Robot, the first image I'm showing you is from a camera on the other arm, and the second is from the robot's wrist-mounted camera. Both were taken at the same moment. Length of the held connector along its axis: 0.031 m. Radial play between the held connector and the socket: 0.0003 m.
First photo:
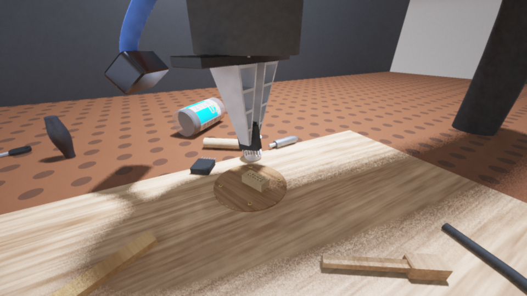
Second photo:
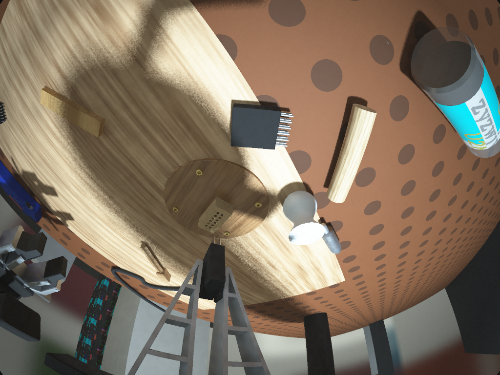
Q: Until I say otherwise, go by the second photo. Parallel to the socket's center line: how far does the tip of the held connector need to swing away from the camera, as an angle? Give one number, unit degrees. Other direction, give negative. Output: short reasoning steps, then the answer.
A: If it were straight, the held connector would be seen about 58° from end-on
It's seen about 48° from end-on
Its tail end leans 58 - 48 = 10° closer to the camera, so its tip points farther from the camera
=> -10

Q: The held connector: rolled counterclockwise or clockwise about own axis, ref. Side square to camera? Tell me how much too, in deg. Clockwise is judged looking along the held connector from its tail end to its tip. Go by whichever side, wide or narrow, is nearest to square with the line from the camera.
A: clockwise, 16°

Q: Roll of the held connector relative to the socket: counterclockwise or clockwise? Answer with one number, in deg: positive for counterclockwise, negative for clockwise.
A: 11

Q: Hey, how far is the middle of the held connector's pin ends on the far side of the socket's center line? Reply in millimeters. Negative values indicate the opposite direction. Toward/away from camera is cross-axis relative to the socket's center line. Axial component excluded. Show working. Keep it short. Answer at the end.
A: The second photo: tip at (212, 247), socket at (213, 220)
The first photo: tip at (251, 155), socket at (255, 176)
Let g be the gap along the axis, d the offset away from the second photo's camera, and s the offset to the right in the second photo
s ≈ 1.7 mm
In the second photo it looks 16.4 mm out along the axis: 0.76 g + 0.64 d - 0.01 s = 16.4
In the first photo it looks -3.4 mm across the axis (right is positive): 0.95 d + 0.32 s = -3.4
Solving: g = 25.1 mm, d = -4.2 mm
=> -4.2

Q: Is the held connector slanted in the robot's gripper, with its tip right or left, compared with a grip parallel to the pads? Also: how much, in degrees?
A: left, 2°

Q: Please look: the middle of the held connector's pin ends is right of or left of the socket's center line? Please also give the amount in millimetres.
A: right, 1.7 mm
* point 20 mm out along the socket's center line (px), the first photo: (255, 160)
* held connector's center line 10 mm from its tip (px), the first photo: (250, 146)
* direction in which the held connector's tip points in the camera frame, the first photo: [0.13, 0.93, 0.35]
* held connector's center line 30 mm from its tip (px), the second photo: (211, 289)
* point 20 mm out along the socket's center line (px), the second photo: (210, 243)
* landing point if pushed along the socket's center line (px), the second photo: (216, 217)
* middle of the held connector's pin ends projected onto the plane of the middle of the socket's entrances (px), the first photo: (252, 175)

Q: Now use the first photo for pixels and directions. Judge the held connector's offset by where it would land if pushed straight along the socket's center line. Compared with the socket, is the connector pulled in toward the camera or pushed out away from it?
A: Pushed out

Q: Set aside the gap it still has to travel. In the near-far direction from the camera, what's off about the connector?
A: It's too far from the camera.
